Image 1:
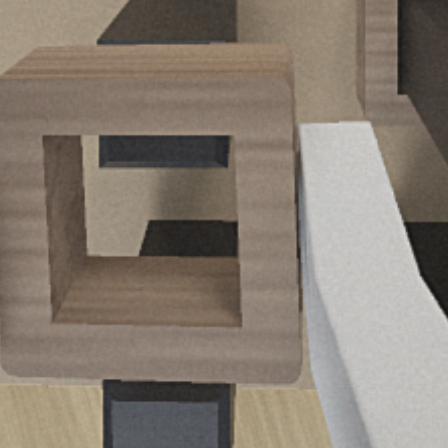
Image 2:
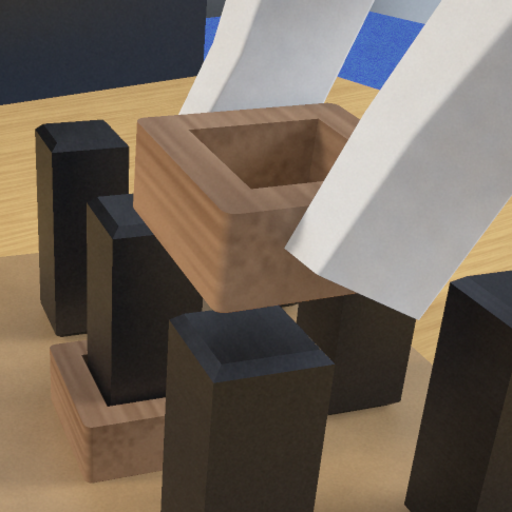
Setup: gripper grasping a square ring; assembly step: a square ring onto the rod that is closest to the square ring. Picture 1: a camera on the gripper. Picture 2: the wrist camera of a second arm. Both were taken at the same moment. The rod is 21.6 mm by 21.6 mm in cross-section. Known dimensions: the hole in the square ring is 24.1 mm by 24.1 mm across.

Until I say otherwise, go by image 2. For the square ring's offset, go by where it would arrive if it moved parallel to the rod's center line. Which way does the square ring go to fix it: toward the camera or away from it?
Toward the camera, 4 mm.

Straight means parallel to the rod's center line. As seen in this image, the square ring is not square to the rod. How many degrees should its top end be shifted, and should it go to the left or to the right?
2 degrees, to the left

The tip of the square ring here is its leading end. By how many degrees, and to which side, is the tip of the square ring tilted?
2° to the left

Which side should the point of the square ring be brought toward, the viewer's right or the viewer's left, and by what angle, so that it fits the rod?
The viewer's right, 2°

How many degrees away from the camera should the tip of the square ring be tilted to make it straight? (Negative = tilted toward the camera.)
-3°

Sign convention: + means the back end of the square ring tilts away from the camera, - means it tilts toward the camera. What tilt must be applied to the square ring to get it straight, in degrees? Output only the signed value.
+3

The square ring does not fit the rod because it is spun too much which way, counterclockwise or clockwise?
counterclockwise

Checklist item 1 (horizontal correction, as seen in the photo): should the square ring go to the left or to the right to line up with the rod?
Left
